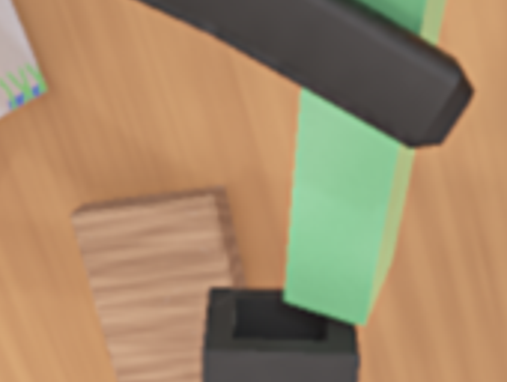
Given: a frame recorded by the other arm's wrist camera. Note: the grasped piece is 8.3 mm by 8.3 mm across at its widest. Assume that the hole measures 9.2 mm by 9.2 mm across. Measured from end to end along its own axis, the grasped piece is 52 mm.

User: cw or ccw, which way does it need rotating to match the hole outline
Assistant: ccw
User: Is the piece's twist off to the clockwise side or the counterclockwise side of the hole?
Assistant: clockwise
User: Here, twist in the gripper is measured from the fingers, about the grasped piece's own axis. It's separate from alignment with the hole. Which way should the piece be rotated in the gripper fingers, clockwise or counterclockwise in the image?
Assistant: Counterclockwise
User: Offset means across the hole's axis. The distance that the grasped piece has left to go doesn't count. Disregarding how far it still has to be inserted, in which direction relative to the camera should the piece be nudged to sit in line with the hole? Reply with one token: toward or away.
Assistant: toward
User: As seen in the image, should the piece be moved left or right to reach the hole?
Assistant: Left
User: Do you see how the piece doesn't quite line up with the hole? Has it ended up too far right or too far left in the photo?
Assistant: It's ended up too far right.
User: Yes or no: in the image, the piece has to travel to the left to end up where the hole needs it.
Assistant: Yes
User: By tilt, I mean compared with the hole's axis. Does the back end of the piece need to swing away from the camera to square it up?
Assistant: Yes
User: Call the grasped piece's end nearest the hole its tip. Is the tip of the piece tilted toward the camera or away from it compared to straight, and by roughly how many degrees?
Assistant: Away from the camera, 30°
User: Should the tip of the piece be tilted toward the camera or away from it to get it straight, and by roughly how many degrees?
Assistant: Toward the camera, 30°
